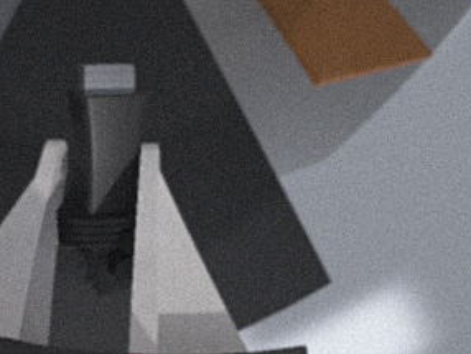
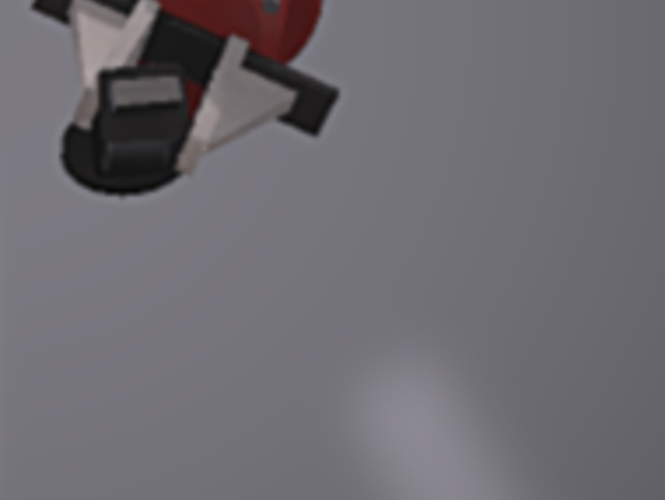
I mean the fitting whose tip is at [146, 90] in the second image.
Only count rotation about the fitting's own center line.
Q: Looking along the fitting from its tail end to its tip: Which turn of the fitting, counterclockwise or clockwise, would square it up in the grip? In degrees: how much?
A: 31° counterclockwise
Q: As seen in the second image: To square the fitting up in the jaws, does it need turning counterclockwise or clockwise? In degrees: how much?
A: 31° clockwise
